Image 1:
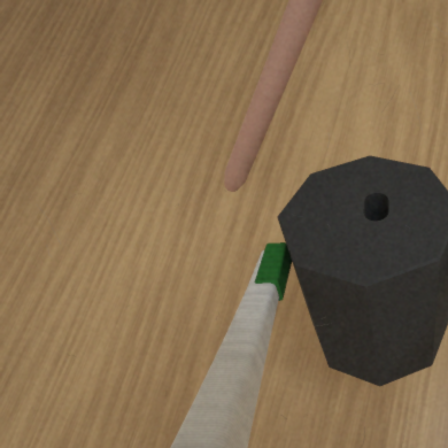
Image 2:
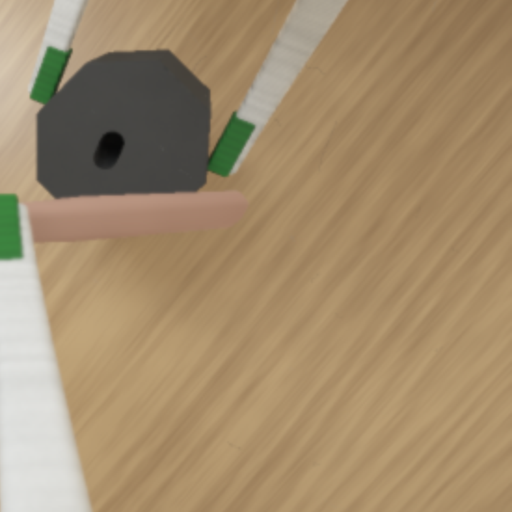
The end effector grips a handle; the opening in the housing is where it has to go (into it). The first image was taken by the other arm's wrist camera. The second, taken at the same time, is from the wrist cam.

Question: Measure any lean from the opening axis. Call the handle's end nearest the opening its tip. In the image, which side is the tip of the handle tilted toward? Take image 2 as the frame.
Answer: Right
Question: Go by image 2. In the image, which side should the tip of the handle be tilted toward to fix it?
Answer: Left
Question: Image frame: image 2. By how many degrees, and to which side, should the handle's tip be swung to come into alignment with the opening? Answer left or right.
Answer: 33 degrees, left
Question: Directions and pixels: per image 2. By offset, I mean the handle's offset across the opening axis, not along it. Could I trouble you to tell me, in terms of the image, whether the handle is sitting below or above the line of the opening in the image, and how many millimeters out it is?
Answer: Below, 9.7 mm
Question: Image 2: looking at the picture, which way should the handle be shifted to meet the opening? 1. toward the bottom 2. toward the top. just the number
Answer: 2
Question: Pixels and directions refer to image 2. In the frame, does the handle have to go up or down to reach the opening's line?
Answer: It has to go up in the frame.
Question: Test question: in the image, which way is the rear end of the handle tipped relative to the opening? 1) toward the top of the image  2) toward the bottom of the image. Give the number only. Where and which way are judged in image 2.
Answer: 1
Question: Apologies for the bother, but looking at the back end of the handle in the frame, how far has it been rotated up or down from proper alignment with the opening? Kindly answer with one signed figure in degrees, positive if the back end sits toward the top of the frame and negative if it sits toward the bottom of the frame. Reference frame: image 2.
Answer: +7°
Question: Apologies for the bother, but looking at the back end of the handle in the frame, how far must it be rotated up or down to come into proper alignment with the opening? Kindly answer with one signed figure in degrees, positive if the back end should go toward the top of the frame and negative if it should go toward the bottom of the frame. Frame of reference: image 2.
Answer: -7°
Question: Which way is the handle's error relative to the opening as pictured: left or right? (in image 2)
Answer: Right
